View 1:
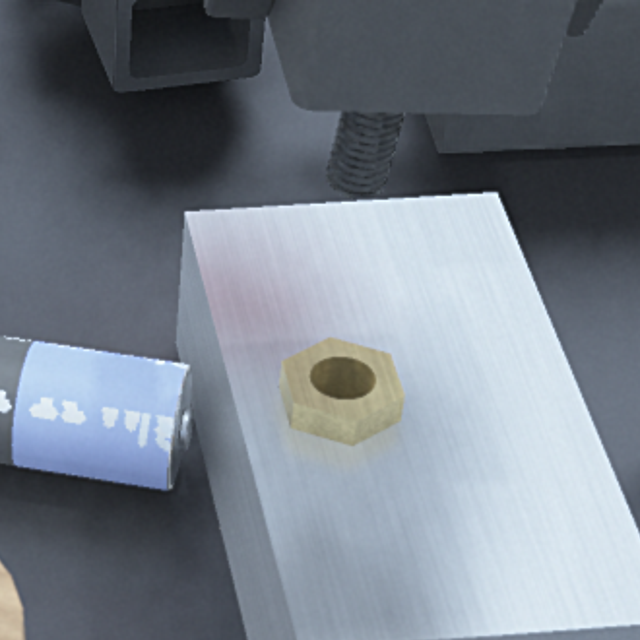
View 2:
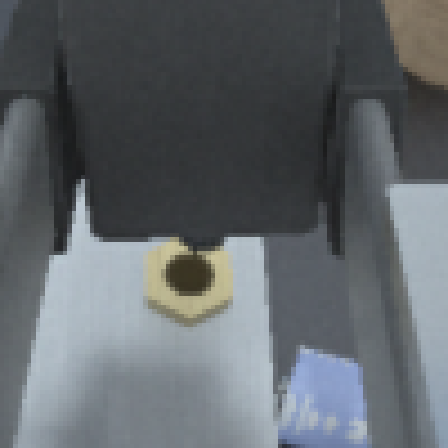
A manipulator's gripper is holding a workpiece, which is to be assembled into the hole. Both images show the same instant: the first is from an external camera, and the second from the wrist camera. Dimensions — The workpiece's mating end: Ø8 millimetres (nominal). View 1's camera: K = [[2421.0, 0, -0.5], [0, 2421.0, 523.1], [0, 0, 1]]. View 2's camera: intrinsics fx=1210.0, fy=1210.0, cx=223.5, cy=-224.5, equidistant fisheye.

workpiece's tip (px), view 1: (354,181)
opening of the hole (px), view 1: (342,378)
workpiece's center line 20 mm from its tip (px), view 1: (388,53)
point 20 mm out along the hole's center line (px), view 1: (358,260)
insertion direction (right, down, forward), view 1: [0.00, 0.72, 0.70]
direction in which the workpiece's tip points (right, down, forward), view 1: [-0.10, 0.67, 0.73]
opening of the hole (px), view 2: (189,274)
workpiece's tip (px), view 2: (202,233)
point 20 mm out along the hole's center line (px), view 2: (198,219)
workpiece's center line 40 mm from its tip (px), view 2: (198,69)
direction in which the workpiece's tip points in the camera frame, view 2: [0.00, 0.81, 0.59]
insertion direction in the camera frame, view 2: [-0.10, 0.77, 0.63]
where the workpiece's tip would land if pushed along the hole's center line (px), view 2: (189,308)
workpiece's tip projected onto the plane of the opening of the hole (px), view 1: (333,345)
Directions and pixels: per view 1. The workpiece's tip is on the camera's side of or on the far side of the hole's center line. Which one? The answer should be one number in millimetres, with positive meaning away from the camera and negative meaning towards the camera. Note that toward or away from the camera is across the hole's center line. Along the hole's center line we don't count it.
6.5
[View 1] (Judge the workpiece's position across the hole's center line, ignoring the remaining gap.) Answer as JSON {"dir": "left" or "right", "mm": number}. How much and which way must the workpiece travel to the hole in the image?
{"dir": "right", "mm": 1.8}
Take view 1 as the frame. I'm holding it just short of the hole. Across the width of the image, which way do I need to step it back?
To the right.
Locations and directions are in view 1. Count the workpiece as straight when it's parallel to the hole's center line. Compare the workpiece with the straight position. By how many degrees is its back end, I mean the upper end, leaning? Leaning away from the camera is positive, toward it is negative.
-2°
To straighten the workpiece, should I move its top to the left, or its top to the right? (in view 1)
Top to the left
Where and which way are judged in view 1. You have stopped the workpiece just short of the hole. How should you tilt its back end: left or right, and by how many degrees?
Left, 6°
